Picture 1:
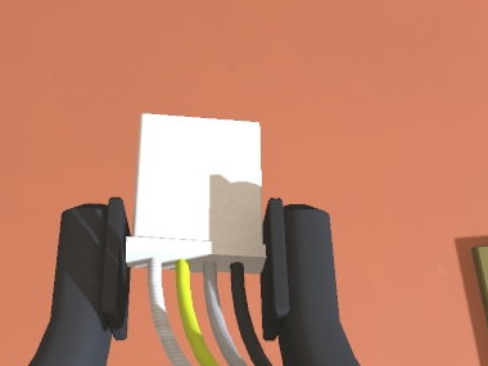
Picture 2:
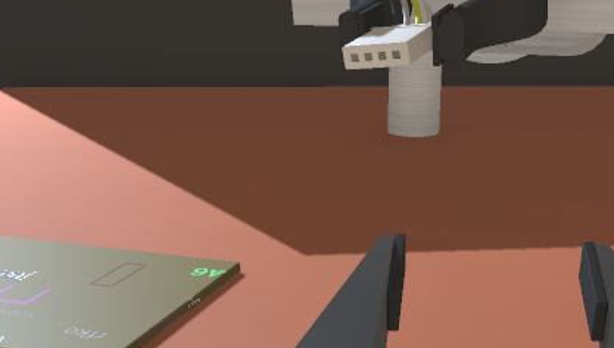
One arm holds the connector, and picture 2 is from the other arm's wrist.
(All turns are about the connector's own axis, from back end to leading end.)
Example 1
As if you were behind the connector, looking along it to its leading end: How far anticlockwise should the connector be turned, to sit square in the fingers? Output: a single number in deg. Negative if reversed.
+6
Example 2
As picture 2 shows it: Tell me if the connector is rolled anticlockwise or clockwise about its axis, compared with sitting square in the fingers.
Anticlockwise
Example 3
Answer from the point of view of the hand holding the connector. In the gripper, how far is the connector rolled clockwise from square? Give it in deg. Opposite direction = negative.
+6
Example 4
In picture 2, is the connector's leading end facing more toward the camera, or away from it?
Toward
